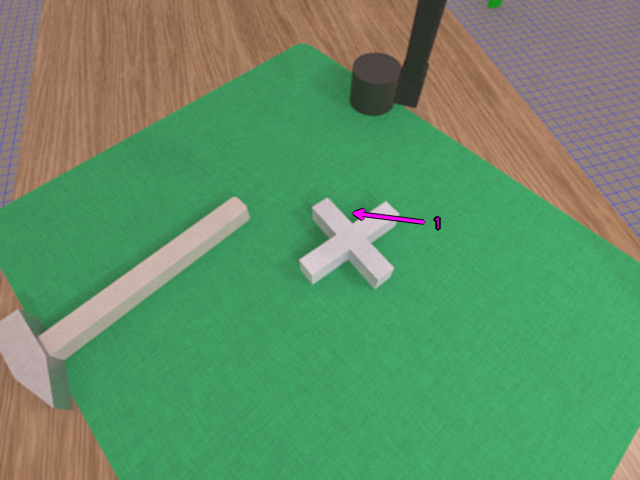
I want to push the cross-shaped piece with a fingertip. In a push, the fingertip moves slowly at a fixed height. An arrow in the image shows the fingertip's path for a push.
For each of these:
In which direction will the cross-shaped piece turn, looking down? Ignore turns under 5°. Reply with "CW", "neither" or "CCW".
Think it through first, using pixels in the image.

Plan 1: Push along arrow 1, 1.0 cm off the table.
Center of mass: (350, 241)
Path: (423, 222) to (354, 213)
Looking along the push, its line passes 3.1 cm right of the center of mass.
Pushing on the right turns it counterclockwise.
Answer: CCW
